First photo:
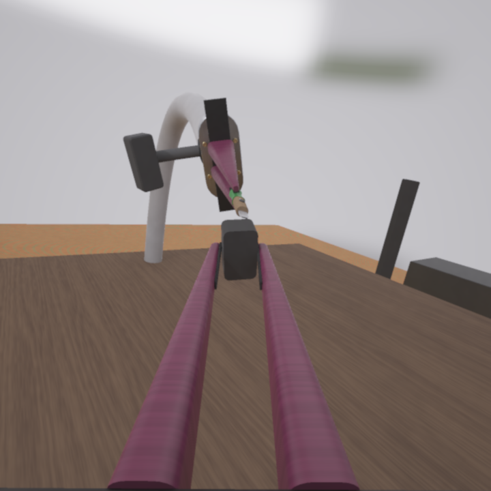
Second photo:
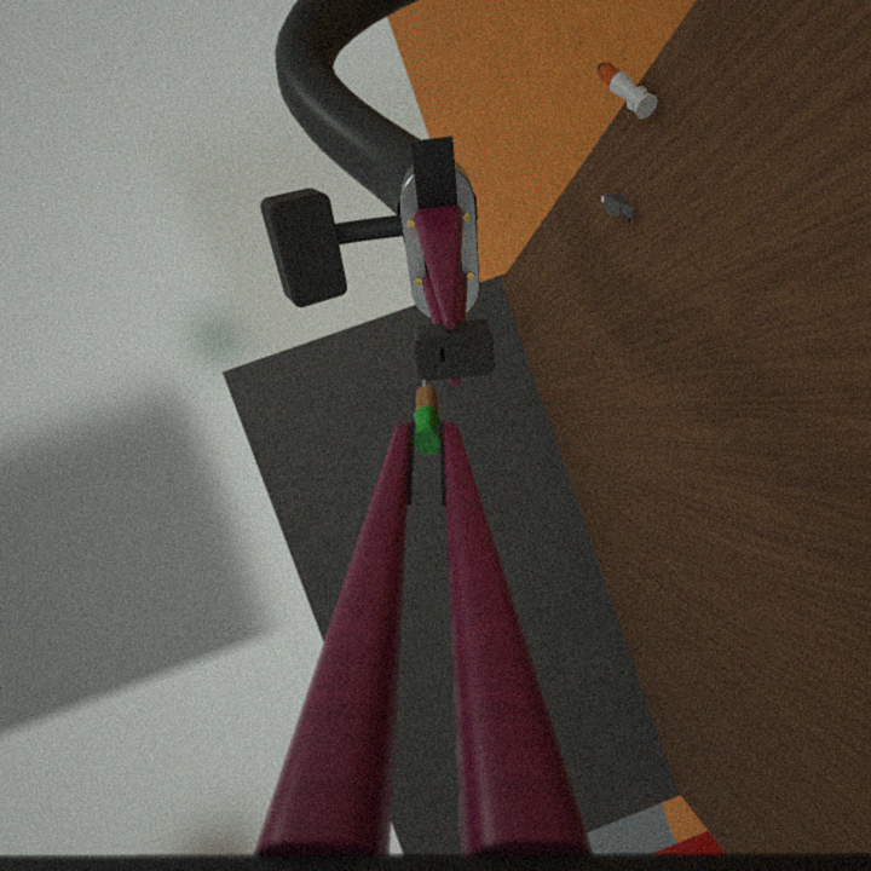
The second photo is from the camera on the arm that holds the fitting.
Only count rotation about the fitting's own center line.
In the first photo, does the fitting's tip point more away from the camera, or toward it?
toward
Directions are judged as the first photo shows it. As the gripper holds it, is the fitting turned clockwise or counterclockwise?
clockwise
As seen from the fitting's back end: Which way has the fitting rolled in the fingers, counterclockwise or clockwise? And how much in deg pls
25 degrees counterclockwise
